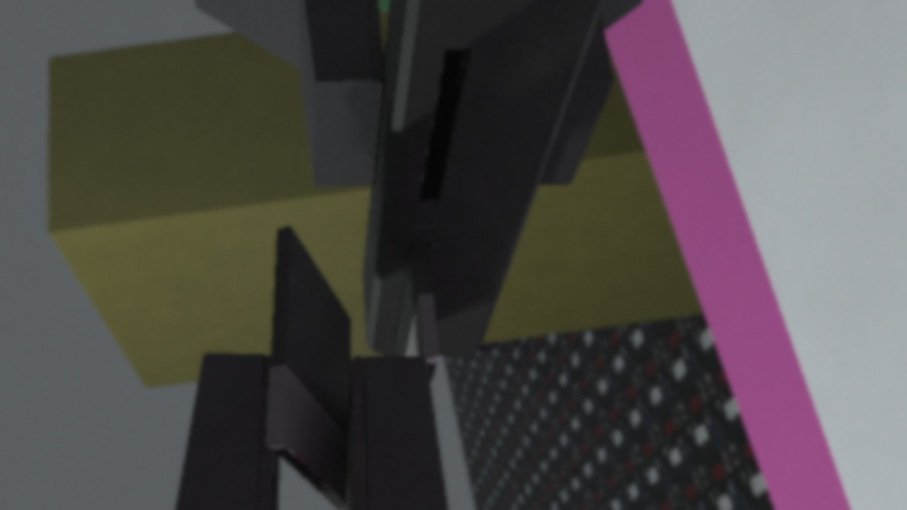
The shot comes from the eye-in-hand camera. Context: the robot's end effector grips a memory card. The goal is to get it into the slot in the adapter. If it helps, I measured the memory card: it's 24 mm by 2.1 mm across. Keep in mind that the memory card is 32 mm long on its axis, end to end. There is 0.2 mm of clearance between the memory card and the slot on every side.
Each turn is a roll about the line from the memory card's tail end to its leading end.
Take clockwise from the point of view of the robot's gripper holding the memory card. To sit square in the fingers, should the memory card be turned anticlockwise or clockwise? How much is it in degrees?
Clockwise, 22°
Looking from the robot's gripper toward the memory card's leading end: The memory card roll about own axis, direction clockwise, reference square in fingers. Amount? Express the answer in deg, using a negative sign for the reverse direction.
-22
